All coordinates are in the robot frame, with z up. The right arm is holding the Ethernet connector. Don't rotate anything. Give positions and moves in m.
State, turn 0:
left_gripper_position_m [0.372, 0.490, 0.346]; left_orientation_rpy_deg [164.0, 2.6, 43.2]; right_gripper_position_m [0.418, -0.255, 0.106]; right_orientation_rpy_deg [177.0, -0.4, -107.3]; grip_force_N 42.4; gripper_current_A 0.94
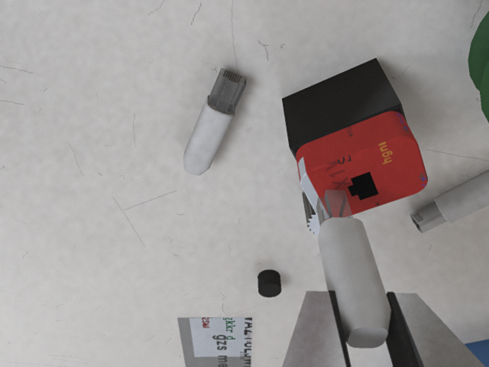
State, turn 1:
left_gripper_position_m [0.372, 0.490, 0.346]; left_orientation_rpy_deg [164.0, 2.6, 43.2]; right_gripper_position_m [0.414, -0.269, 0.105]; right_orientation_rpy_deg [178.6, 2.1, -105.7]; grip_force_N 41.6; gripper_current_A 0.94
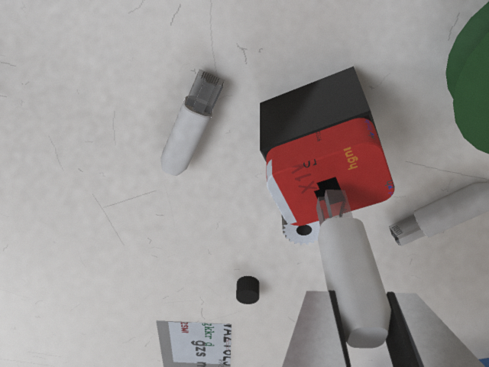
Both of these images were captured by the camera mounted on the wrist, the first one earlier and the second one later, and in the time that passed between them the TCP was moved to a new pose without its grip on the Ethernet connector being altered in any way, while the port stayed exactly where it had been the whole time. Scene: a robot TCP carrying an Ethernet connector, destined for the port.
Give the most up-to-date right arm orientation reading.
[178.6, 2.1, -105.7]
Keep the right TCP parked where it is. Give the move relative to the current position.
[0.000, 0.000, 0.000]
